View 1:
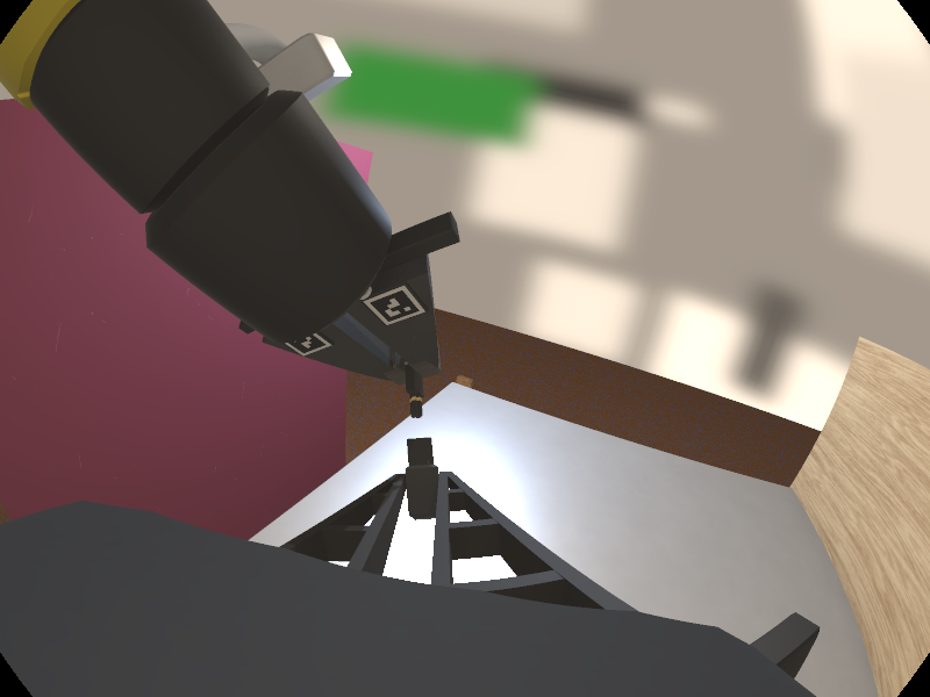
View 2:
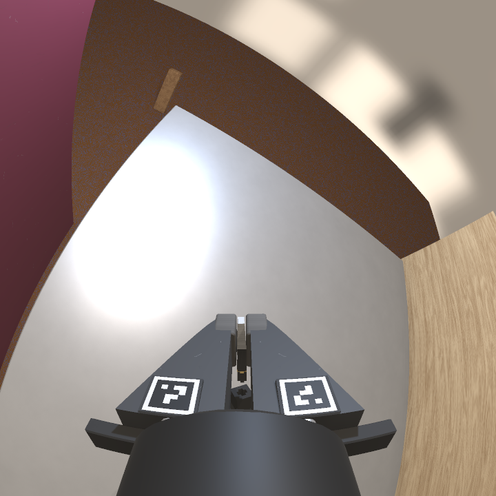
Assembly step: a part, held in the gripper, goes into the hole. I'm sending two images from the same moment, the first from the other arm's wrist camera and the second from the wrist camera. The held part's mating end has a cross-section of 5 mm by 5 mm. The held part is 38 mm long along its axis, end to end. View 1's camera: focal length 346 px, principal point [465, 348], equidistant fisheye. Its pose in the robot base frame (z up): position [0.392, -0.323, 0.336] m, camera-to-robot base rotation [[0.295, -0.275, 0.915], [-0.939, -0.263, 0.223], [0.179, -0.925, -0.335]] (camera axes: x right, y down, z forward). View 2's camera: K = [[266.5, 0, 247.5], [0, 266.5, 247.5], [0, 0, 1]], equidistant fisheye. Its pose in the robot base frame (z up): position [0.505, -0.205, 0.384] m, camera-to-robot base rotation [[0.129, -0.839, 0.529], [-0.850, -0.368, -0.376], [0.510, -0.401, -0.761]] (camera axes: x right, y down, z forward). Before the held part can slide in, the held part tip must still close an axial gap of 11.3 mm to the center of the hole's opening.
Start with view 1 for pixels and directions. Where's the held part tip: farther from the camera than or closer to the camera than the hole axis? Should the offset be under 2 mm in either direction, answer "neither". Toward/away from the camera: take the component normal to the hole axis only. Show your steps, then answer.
View 1: tip at [416, 416], hole at [419, 441]
View 2: tip at [242, 379], hole at [241, 392]
Let g be the gap along the axis, d the offset away from view 1's camera, and s the offset to the right in view 1
s ≈ -0.4 mm
In view 1 it looks 11.2 mm out along the axis: 0.96 g - 0.29 d = 11.2
In view 2 it looks 6.9 mm out along the axis: 0.69 g + 0.66 d + 0.3 s = 6.9
Solving: g = 11.3 mm, d = -1.2 mm
Answer: neither
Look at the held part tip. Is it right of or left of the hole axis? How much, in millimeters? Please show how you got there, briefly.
Tip at [416, 416], hole at [419, 441]
Gap along the axis ≈ 11.3 mm
Pushed straight in, it lands at [418, 440]
Its miss has a component of 0.8 px left
Scale that way ≈ 2.31 px/mm
Offset = 0.8 / 2.31 = 0.3 mm
Answer: Left, 0.3 mm
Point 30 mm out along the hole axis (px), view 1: [415, 380]
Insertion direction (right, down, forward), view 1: [0.12, 0.85, -0.52]
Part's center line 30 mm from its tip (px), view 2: [241, 335]
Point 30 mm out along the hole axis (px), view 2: [241, 351]
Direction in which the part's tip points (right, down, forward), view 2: [0.00, 0.96, 0.26]
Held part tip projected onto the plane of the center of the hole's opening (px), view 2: [242, 393]
